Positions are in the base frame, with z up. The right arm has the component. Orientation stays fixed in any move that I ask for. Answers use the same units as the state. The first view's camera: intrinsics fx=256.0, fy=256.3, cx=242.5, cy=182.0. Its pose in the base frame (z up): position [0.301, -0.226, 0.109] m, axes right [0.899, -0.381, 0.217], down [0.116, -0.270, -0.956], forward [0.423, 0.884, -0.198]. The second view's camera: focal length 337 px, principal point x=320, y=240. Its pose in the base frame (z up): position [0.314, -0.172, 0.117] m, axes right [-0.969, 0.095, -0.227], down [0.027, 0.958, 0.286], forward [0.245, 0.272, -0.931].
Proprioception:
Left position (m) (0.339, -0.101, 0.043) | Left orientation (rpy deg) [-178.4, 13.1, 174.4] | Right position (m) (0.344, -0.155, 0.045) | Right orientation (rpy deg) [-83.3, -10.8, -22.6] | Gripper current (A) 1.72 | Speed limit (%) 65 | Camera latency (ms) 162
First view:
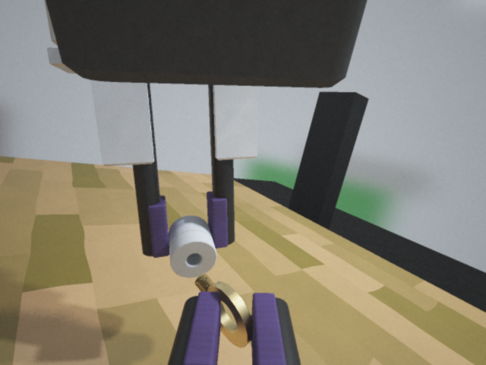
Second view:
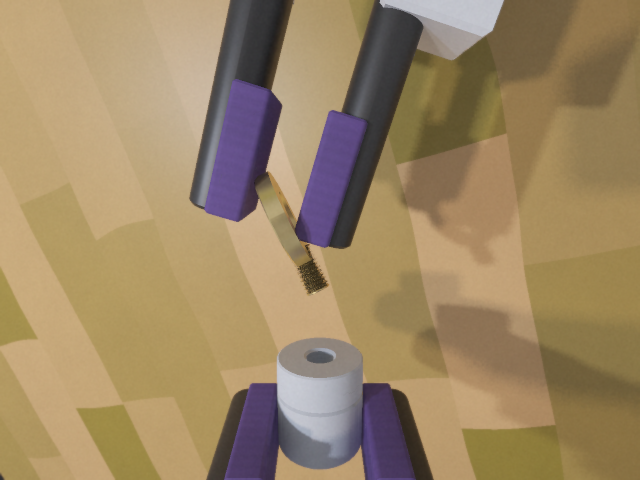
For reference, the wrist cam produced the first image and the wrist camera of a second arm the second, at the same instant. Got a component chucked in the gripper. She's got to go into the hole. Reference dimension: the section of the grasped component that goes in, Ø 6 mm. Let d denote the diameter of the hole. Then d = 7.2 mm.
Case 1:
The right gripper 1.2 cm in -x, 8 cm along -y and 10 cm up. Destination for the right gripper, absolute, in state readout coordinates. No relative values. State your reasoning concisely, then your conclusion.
Now at (0.344, -0.155, 0.045)
Move by (-0.012, -0.080, 0.100)
x: 0.344 - 0.012 = 0.332
y: -0.155 - 0.080 = -0.235
z: 0.045 + 0.100 = 0.145
=> (0.332, -0.235, 0.145)
